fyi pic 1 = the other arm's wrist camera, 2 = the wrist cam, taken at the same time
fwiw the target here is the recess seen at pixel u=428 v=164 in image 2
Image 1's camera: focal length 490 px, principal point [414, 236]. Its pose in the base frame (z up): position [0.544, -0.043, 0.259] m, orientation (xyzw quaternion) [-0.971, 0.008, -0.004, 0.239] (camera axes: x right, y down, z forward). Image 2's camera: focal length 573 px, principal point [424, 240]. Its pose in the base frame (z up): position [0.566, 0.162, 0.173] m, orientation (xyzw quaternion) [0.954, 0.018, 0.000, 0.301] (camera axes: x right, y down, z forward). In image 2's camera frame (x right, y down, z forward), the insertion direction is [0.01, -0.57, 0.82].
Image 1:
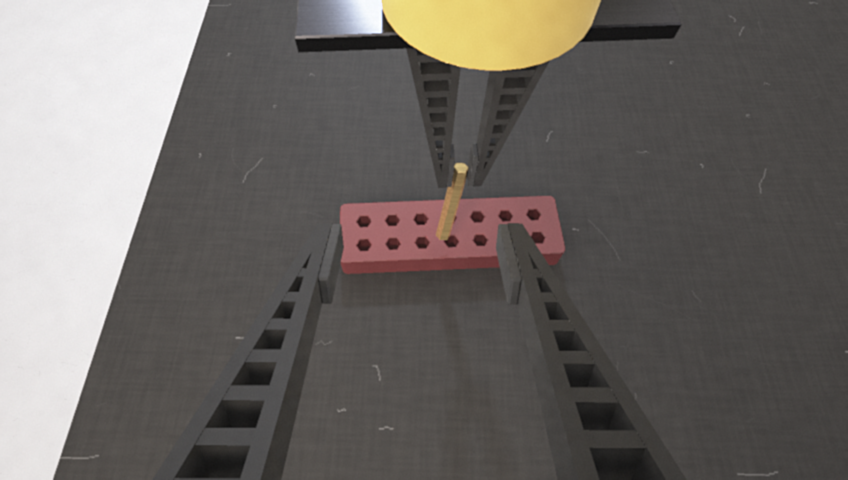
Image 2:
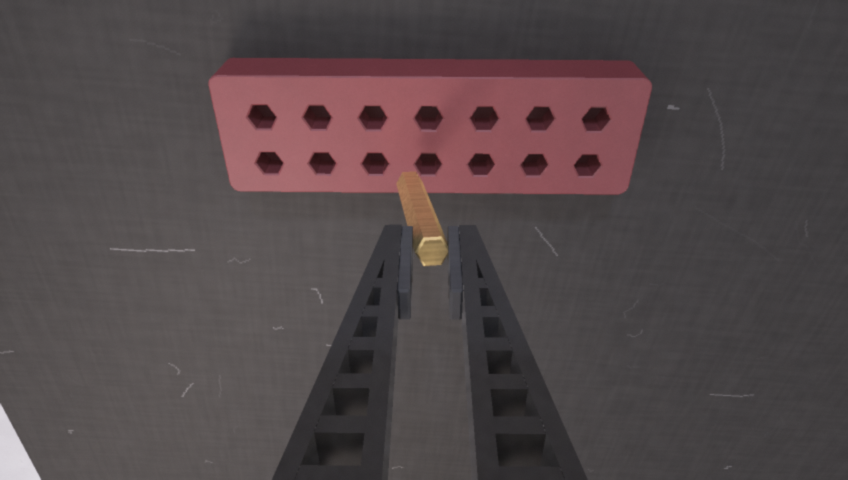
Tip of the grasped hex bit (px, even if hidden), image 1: [442, 235]
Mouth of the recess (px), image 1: [451, 241]
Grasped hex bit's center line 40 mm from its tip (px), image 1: [457, 182]
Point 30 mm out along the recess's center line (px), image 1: [455, 213]
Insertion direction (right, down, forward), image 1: [0.00, 0.46, 0.89]
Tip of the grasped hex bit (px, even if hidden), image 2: [409, 182]
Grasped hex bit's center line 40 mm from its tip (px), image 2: [427, 234]
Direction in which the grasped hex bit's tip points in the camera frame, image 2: [-0.13, -0.39, 0.91]
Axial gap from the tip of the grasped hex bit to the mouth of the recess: 0.90 cm
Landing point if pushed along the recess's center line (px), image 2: [410, 167]
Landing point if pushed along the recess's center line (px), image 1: [441, 243]
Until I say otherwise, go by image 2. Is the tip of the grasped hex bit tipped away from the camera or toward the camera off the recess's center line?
Away
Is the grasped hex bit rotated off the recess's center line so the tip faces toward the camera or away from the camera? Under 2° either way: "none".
Away
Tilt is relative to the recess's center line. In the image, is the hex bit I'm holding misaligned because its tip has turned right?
No
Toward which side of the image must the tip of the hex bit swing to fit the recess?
Right
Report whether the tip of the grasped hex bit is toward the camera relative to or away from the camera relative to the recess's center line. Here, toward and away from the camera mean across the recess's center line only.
Away
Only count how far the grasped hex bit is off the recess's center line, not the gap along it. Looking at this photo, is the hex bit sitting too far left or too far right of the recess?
It's sitting too far left.
